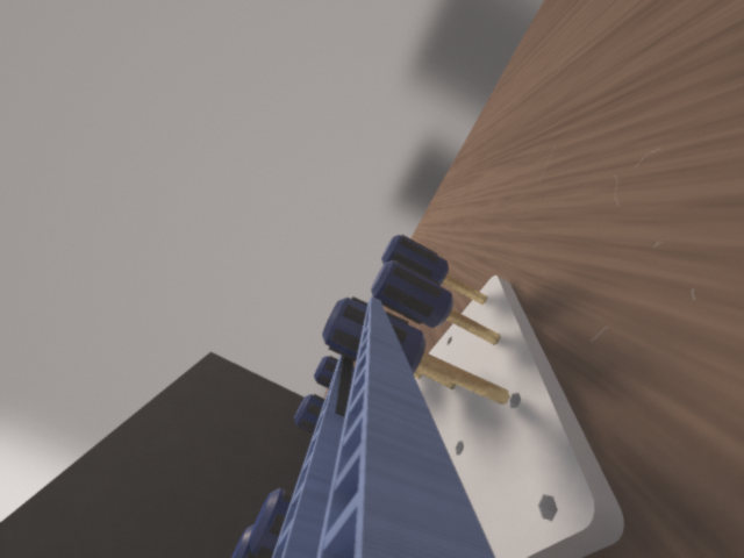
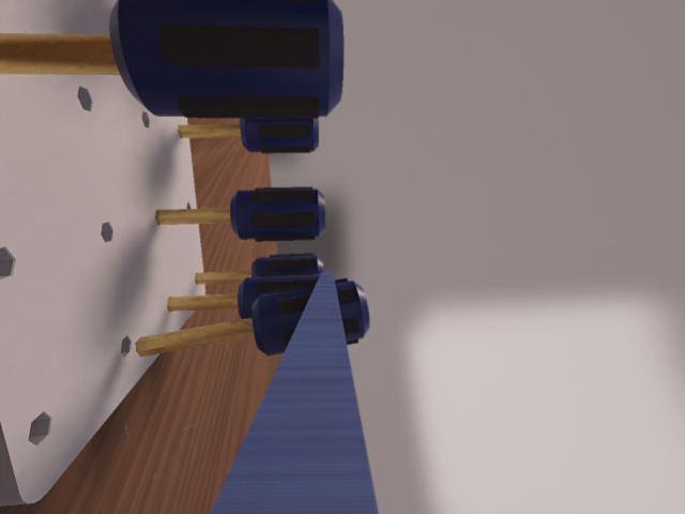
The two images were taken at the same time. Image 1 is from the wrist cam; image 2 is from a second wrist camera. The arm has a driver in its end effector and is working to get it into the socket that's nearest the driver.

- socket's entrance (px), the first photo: (514, 400)
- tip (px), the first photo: (505, 397)
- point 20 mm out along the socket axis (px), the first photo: (476, 380)
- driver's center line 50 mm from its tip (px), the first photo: (402, 350)
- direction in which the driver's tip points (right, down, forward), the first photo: [0.91, 0.41, -0.02]
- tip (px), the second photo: (139, 347)
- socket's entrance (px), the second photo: (126, 346)
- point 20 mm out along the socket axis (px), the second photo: (182, 343)
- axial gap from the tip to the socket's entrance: 0.51 cm
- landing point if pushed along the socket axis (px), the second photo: (124, 348)
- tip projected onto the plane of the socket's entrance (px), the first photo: (515, 402)
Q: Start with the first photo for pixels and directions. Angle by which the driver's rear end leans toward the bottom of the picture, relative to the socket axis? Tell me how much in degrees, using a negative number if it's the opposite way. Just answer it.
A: +3
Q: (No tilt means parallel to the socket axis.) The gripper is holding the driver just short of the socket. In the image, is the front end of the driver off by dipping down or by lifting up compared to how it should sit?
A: up
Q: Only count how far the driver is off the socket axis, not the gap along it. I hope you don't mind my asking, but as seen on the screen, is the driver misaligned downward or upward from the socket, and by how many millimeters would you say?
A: Downward, 0.9 mm
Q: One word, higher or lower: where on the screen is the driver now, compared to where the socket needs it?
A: lower
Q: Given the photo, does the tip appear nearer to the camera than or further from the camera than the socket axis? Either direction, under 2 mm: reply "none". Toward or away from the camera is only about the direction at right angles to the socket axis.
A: none
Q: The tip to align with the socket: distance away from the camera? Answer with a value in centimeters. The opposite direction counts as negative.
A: +0.11
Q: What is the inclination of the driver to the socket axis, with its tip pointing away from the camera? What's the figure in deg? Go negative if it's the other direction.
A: -6
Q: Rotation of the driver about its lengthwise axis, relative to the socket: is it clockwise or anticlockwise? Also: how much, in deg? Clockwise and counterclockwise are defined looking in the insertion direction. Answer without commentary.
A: 0 deg
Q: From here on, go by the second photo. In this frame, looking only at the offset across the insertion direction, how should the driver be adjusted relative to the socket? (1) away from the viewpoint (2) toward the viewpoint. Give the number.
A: 1
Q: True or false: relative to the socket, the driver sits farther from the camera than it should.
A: False
